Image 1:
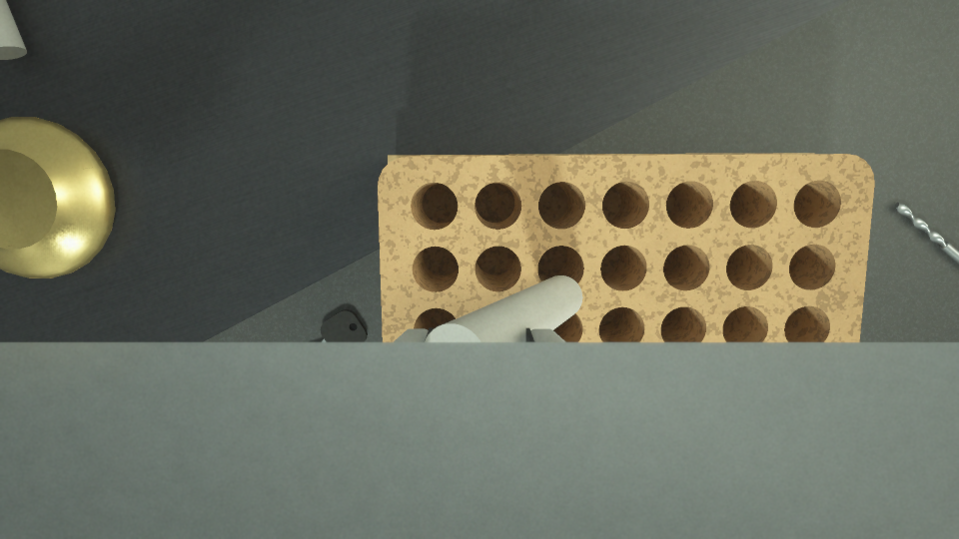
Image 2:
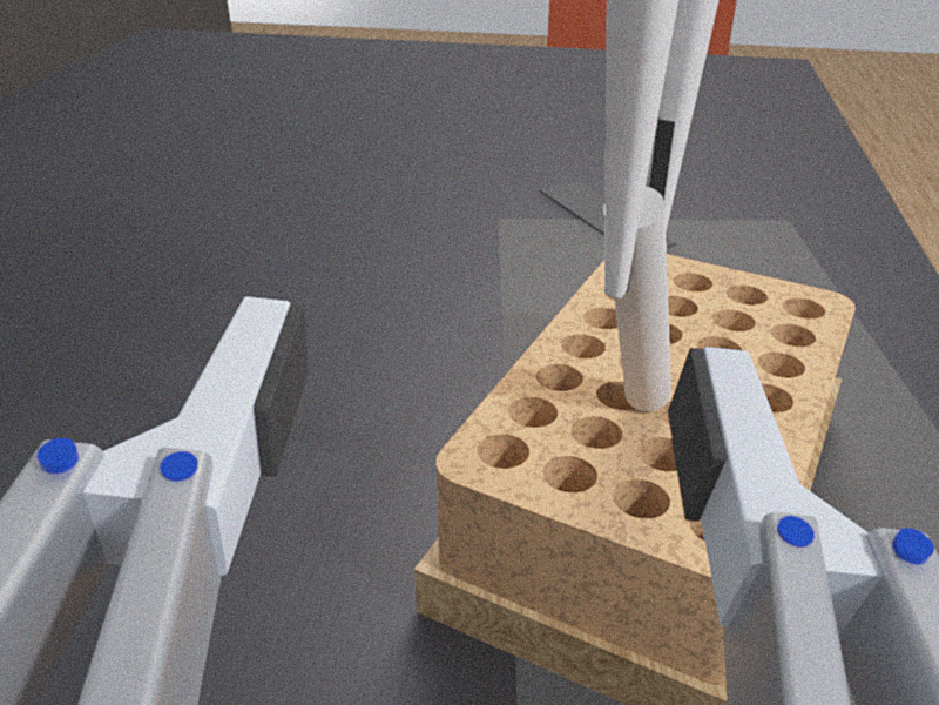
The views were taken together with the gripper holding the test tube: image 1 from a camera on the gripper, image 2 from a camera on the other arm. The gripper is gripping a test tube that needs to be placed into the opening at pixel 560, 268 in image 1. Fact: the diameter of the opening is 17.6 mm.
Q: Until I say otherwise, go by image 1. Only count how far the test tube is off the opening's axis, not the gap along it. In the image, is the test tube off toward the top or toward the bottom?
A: Bottom
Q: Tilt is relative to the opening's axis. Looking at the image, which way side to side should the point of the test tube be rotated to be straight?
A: Left
